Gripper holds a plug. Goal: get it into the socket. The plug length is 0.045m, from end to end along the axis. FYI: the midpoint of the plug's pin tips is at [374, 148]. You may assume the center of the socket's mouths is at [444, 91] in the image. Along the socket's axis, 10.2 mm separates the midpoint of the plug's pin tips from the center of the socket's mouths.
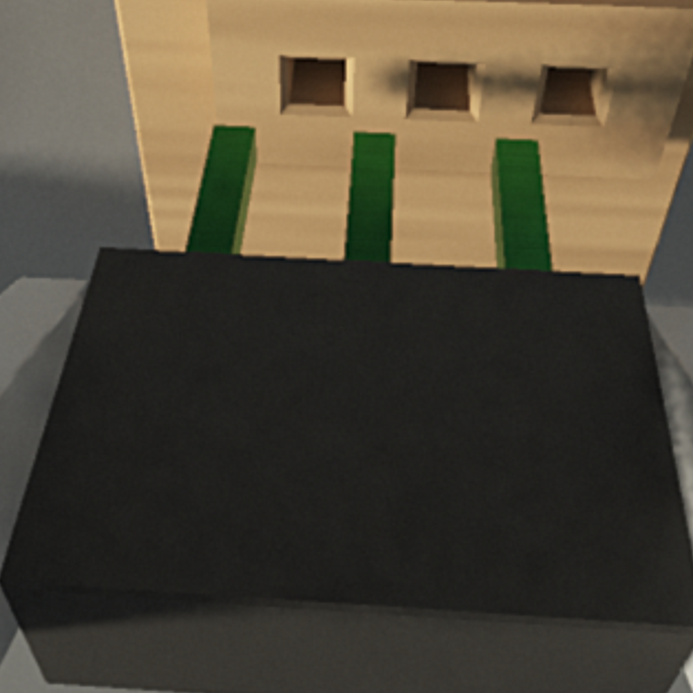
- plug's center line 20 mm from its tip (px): [363, 324]
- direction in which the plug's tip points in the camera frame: [0.07, -0.72, 0.69]
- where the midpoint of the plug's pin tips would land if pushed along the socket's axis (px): [376, 78]
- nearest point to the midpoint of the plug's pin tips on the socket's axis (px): [446, 162]
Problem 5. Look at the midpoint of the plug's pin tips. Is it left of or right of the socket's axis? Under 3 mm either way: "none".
left
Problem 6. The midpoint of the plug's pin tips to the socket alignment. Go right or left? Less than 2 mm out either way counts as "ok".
right
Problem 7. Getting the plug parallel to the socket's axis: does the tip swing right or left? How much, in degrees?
1° left
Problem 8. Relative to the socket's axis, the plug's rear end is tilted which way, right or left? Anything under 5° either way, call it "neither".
neither
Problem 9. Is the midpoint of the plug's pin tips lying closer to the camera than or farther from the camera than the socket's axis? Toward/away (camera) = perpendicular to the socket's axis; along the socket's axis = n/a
closer
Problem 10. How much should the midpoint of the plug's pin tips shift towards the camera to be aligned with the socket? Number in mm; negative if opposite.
-1.6
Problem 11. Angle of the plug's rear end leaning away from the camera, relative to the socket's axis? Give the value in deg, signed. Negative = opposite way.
0
